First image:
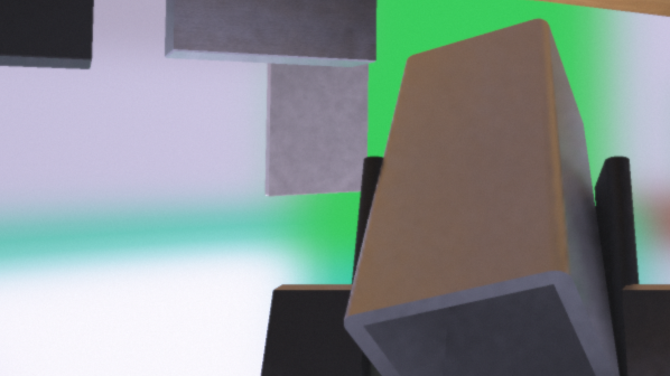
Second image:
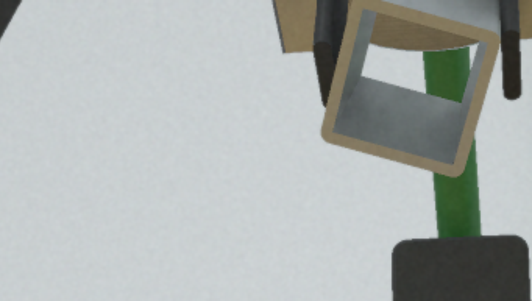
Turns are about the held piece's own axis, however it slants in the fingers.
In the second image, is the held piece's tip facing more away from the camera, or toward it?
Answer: Toward
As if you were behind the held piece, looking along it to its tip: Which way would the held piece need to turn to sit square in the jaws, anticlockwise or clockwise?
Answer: Clockwise
